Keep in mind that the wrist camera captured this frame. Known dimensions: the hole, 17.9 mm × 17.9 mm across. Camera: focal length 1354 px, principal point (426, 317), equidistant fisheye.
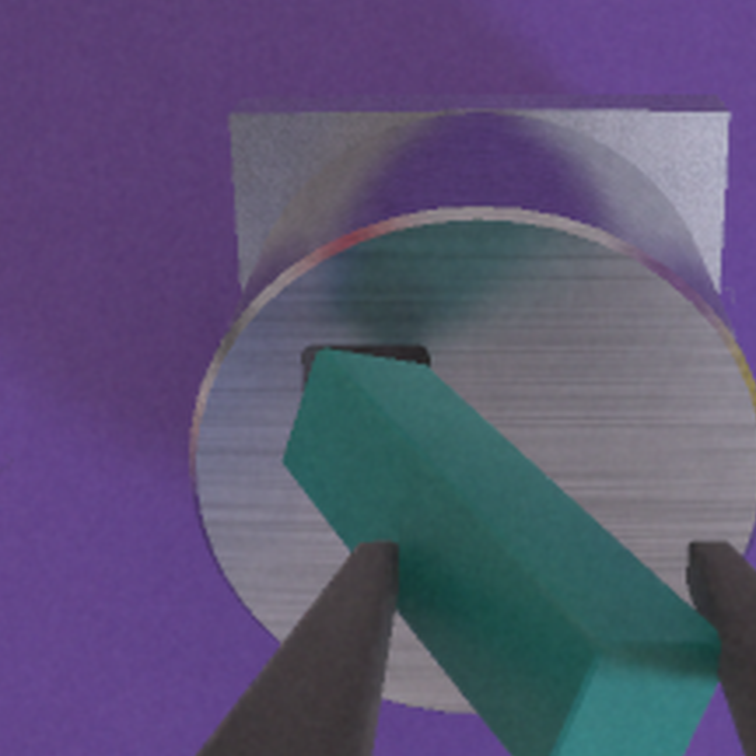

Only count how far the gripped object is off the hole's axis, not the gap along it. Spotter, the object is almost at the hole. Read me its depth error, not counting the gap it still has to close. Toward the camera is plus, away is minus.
+7.2 mm

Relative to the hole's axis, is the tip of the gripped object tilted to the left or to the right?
Left

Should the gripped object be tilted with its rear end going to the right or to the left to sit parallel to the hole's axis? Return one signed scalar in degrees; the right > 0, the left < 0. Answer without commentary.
-28

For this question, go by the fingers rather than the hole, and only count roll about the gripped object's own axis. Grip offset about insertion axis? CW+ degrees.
+22°

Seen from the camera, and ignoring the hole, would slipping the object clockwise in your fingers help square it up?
No

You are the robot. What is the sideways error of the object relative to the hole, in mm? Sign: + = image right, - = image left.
-1.3 mm

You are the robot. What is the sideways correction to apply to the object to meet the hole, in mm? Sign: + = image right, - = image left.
+1.3 mm

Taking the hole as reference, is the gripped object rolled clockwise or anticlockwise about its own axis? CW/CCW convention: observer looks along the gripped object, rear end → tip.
Clockwise

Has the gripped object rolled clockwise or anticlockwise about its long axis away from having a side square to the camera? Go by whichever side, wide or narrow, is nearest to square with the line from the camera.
Anticlockwise

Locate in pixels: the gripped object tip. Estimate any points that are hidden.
(355, 414)

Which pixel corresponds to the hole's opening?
(367, 402)

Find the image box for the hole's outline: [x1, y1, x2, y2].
[300, 344, 431, 458]

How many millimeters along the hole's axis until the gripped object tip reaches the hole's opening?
18.2 mm

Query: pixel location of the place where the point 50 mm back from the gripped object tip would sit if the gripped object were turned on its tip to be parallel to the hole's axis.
(309, 652)

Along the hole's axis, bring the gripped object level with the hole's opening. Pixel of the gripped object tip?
(366, 355)
